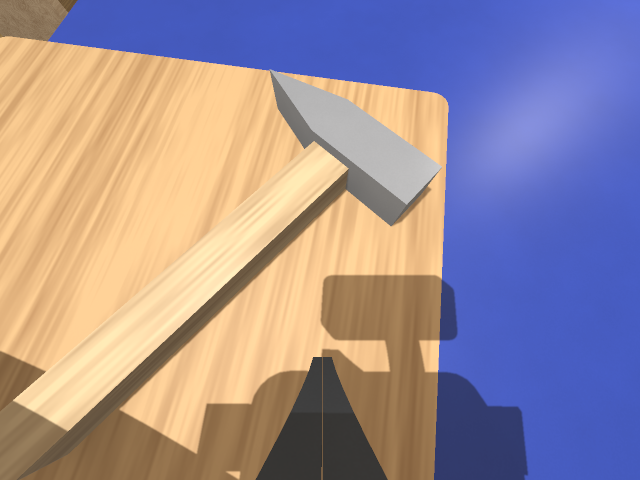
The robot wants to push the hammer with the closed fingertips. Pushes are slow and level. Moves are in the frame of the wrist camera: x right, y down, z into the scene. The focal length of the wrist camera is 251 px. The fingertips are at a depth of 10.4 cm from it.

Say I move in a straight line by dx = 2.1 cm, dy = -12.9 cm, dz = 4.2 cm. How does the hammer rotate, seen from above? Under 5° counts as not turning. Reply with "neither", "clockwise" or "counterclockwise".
counterclockwise

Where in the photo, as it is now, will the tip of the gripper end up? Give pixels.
(358, 112)

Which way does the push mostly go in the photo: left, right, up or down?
up

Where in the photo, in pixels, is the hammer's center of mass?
(338, 162)

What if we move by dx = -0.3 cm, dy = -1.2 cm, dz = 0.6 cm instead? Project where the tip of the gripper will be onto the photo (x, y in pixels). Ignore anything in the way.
(314, 336)
